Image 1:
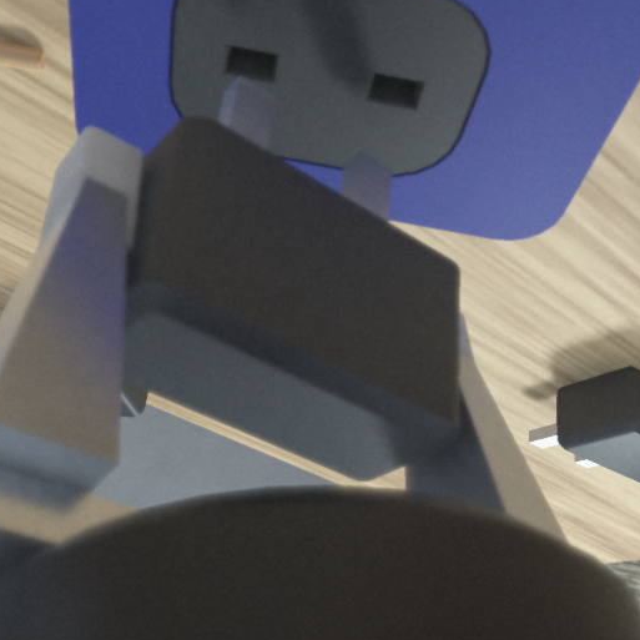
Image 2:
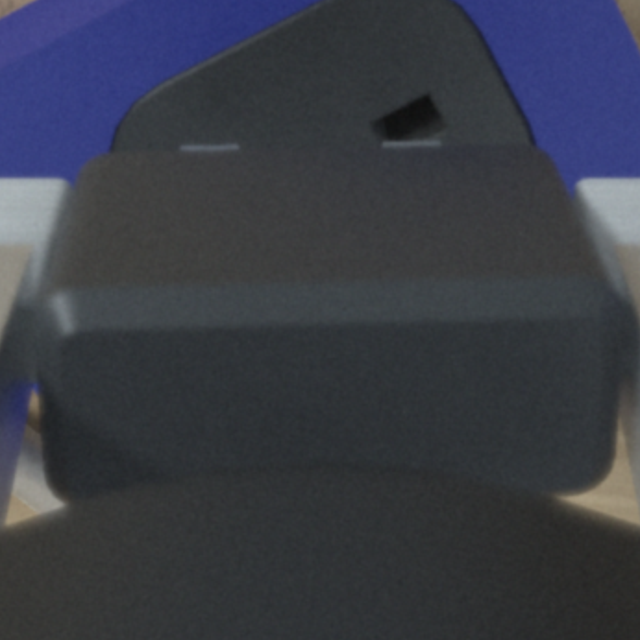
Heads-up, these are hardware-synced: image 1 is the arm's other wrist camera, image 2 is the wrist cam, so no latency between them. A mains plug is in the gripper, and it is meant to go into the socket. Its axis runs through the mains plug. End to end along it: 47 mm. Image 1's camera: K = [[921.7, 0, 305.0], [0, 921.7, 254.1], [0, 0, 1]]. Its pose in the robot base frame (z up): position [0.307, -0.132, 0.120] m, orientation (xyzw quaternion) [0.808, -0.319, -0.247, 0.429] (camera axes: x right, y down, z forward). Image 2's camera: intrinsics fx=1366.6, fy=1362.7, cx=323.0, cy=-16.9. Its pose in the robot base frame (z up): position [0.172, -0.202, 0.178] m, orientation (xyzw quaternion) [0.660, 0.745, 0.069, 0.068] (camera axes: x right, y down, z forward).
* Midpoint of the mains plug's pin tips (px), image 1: [311, 129]
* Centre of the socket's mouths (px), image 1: [323, 77]
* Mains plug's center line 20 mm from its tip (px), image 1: [296, 232]
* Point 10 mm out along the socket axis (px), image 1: [316, 123]
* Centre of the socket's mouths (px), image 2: [325, 168]
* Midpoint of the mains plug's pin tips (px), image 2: [310, 158]
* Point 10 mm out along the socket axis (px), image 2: [331, 209]
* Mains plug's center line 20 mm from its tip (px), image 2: [318, 245]
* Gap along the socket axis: 6.3 mm
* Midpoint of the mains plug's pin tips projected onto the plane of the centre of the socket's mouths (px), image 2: [308, 134]
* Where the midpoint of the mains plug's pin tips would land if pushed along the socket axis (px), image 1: [315, 101]

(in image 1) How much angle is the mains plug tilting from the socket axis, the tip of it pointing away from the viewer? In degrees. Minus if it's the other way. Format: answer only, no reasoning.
-1

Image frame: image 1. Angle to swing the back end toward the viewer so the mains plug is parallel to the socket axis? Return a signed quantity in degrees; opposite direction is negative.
1

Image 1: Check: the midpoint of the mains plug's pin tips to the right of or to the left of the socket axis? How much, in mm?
Left, 0.6 mm

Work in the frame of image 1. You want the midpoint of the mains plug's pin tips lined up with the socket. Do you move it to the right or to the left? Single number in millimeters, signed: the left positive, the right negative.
-0.6

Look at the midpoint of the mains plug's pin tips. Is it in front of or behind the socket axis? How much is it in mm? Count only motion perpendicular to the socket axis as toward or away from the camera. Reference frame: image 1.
Behind, 4.9 mm

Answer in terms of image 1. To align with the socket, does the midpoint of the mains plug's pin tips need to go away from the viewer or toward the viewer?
Toward

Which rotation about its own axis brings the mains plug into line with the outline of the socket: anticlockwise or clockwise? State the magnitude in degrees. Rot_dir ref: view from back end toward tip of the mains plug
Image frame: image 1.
Anticlockwise, 28°

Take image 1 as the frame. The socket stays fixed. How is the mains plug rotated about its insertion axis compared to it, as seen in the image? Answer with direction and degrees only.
clockwise 28 degrees
